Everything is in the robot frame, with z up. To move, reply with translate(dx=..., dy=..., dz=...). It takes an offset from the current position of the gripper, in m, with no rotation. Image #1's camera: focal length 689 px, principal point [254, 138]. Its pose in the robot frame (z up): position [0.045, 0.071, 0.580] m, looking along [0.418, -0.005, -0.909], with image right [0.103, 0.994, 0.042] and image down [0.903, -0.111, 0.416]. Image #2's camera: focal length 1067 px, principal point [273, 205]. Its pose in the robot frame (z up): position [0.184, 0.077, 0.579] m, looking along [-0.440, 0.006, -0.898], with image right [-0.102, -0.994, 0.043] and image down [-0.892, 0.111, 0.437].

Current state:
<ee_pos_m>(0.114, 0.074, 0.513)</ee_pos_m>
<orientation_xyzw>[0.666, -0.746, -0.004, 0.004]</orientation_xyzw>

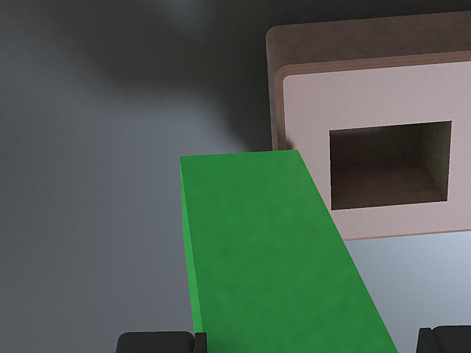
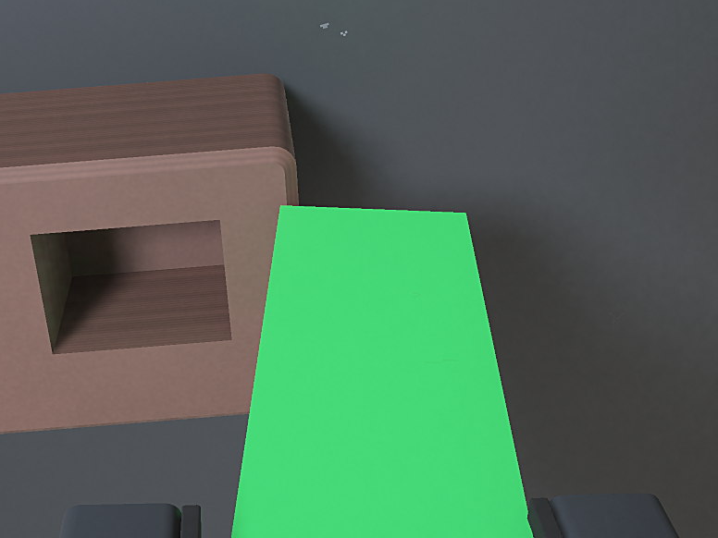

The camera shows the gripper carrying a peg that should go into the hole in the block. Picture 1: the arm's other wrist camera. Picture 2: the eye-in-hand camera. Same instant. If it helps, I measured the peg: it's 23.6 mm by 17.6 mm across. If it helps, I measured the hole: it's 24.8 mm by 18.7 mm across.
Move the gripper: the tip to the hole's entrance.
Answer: translate(dx=-0.001, dy=0.032, dz=-0.001)

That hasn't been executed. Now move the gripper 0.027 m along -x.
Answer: translate(dx=-0.027, dy=0.000, dz=0.000)
